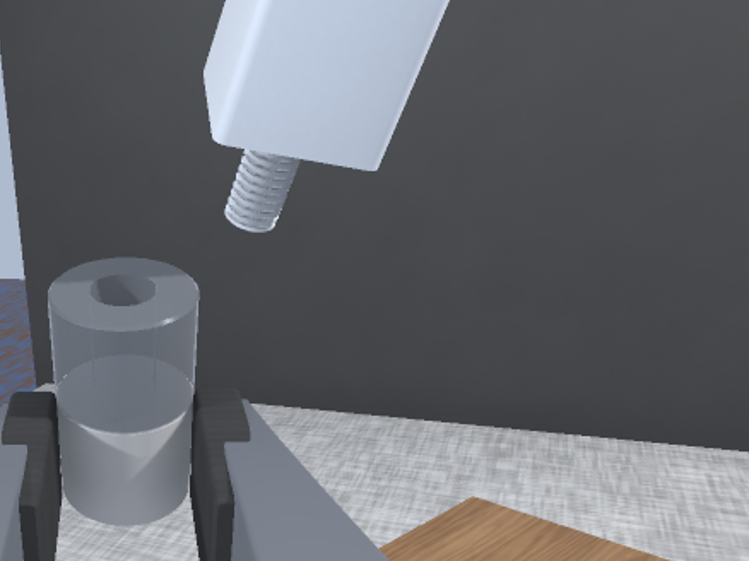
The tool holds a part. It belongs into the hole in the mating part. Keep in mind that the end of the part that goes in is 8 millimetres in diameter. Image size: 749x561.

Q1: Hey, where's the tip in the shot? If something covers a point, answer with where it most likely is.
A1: [249, 218]
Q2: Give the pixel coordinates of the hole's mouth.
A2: [122, 289]
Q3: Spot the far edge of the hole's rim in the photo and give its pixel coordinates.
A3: [125, 274]
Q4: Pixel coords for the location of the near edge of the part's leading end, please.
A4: [249, 232]
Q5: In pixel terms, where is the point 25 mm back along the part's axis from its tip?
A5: [312, 44]
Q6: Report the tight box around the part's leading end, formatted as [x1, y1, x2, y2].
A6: [224, 203, 274, 233]
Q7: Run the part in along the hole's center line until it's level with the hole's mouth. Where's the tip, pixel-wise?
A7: [248, 233]
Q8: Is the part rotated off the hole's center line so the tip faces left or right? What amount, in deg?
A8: Left, 13°
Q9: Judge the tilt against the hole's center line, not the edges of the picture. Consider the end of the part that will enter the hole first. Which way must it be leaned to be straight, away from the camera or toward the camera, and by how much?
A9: Toward the camera, 8°
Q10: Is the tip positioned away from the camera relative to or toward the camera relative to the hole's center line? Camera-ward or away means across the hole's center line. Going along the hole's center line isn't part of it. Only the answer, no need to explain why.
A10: Away
